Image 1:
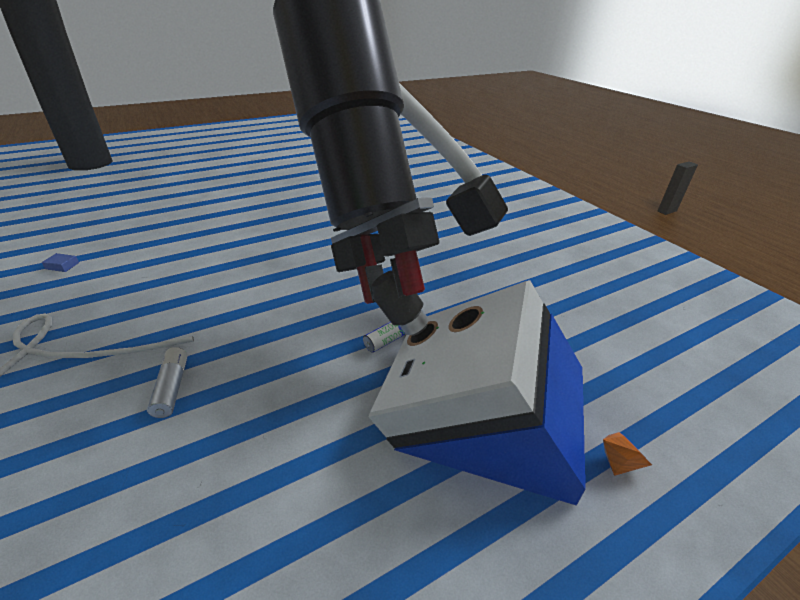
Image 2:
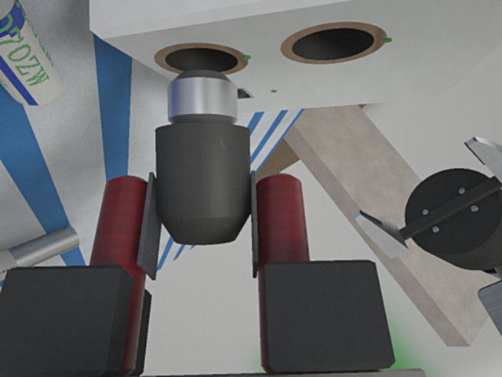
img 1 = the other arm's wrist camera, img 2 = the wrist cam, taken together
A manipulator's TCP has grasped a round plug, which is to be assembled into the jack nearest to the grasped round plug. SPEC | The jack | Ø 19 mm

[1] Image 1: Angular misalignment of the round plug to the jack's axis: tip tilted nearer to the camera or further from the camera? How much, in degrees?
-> further, 0.1°
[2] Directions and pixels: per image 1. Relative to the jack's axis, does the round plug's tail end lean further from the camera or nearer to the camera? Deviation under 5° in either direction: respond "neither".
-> neither
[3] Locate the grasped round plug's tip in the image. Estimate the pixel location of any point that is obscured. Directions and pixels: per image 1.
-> (418, 328)
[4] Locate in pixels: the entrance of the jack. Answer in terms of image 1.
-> (422, 333)
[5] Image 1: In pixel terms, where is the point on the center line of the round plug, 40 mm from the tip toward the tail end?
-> (384, 281)
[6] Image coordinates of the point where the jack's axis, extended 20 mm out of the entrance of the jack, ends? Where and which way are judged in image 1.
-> (405, 310)
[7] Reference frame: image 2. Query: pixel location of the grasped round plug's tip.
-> (202, 77)
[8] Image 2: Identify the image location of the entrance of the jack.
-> (202, 61)
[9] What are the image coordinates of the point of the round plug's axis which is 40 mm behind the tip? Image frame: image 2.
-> (205, 229)
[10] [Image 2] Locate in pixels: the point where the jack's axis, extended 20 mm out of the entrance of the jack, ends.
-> (203, 137)
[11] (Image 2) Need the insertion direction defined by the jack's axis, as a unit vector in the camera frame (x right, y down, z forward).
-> [-0.02, -1.00, -0.01]
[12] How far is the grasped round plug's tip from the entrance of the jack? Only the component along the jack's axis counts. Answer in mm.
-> 4.2 mm
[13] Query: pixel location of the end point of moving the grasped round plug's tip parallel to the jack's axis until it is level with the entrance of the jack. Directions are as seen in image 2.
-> (202, 62)
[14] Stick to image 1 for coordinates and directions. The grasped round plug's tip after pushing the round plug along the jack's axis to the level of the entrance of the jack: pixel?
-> (422, 333)
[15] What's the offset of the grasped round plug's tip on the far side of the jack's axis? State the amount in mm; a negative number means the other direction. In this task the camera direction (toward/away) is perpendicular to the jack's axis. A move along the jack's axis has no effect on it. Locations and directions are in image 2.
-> 0.1
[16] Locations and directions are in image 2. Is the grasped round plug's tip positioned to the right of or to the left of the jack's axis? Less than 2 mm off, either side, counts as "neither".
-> neither
